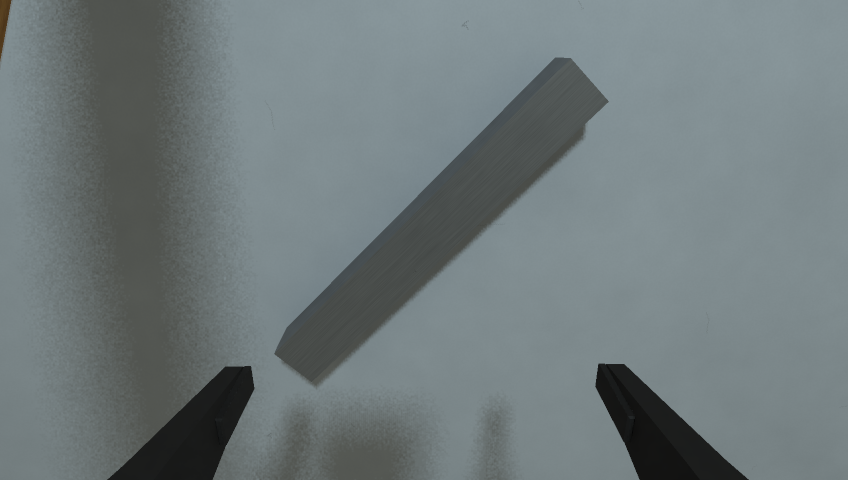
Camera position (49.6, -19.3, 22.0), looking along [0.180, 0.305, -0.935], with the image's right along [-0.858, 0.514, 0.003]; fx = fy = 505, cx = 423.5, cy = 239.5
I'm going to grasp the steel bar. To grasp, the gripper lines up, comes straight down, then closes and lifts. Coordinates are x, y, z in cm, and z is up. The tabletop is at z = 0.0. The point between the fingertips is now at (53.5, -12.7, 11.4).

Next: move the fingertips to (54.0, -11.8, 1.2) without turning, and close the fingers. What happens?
It swings in the fingers, since they grip too far from its center of mass.

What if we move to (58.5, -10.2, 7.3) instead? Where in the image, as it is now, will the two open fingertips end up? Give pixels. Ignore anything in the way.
(222, 418) and (461, 416)

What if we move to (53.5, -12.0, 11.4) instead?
(271, 397) and (608, 395)

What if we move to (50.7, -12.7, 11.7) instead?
(344, 332) and (709, 330)
